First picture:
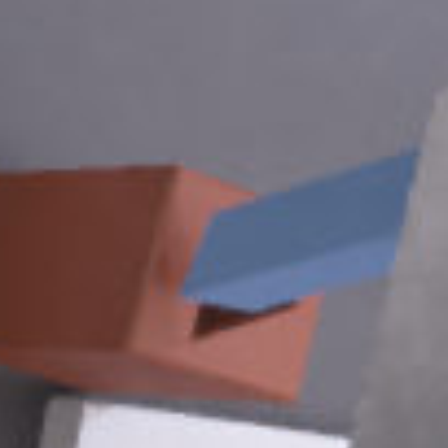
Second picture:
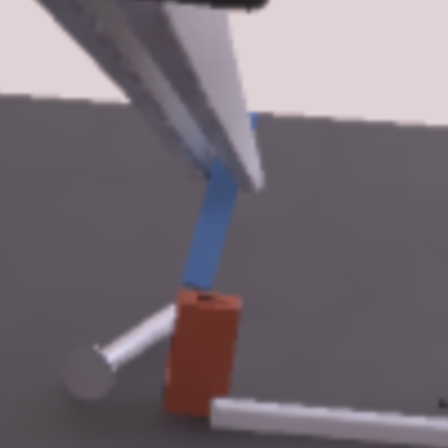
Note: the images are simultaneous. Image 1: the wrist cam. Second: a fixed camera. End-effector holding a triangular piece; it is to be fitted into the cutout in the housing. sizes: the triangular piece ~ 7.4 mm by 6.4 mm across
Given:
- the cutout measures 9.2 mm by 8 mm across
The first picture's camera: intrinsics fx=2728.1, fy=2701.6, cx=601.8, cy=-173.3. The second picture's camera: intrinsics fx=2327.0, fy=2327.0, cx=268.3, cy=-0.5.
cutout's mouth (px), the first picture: (239, 285)
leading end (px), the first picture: (211, 275)
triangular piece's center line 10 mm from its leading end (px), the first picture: (323, 241)
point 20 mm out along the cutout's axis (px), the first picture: (422, 287)
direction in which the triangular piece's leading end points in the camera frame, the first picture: [-0.80, 0.31, 0.51]
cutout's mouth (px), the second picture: (208, 299)
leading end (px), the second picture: (193, 287)
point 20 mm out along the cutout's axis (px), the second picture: (220, 215)
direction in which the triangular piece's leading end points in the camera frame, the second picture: [-0.26, 0.95, -0.19]
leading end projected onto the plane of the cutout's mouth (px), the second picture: (191, 297)
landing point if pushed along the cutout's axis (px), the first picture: (191, 274)

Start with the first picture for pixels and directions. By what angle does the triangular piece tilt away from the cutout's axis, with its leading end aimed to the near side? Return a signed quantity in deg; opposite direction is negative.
12.5

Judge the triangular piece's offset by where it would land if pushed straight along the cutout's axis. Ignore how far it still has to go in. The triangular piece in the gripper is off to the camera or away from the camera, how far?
To the camera, 4 mm.

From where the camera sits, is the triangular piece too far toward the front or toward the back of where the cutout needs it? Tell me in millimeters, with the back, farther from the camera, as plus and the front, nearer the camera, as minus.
-4 mm

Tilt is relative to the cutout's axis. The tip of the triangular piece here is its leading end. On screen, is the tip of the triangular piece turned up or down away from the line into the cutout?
down

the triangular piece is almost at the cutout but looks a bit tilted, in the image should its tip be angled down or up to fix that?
its tip should be angled up.

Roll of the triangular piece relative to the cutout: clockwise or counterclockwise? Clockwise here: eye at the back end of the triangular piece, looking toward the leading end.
clockwise

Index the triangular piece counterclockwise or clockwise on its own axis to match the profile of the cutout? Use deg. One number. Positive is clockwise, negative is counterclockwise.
-20.8
